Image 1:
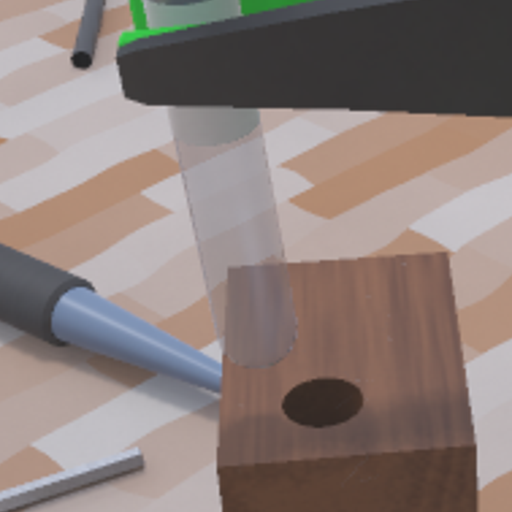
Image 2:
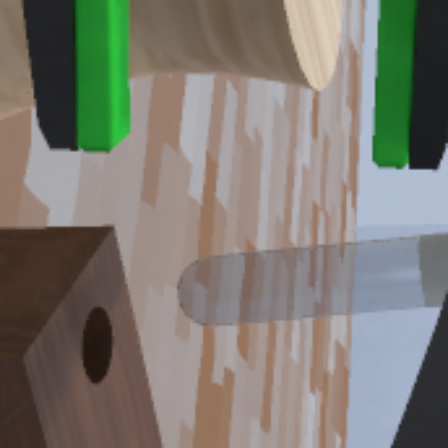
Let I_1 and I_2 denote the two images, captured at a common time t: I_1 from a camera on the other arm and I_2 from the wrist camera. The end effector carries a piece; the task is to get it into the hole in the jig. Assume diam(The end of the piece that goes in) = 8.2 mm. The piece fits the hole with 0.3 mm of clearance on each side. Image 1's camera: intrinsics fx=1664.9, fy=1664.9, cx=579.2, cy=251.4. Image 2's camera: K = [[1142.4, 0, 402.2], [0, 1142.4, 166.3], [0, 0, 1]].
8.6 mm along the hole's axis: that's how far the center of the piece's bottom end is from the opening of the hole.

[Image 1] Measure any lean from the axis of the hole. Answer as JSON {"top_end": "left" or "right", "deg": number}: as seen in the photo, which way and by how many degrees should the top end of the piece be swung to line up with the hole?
{"top_end": "right", "deg": 3}

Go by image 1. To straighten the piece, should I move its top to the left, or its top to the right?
Top to the right

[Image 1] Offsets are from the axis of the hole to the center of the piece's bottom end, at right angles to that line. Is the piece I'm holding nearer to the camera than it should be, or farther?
It's nearer than it should be.

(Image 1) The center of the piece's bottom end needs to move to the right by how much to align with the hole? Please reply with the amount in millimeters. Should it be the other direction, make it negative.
5.8

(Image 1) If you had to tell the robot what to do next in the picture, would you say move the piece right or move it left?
I'd say move it right.

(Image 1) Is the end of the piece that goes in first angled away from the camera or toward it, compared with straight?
away

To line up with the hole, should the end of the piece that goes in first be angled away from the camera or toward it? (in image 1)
toward

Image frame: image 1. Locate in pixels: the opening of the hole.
(322, 402)

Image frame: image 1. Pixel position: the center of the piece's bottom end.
(262, 359)

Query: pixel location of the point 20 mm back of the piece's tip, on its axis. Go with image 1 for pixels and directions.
(231, 199)

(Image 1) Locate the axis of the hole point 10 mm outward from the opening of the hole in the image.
(315, 326)

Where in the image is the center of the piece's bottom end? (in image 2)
(179, 294)

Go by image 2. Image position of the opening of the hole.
(97, 345)

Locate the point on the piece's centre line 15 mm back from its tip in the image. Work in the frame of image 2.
(305, 282)

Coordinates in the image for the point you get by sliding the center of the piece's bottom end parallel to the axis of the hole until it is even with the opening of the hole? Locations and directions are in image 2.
(109, 295)

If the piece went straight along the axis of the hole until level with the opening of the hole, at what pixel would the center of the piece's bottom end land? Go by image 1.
(270, 424)

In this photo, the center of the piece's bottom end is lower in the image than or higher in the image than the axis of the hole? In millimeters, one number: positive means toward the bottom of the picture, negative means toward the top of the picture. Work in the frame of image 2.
-5.7

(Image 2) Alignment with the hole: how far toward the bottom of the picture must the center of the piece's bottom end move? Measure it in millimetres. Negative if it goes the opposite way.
5.7

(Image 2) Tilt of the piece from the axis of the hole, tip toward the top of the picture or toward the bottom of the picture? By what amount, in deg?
4° down

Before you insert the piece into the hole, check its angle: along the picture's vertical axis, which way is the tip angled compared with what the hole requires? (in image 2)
Down
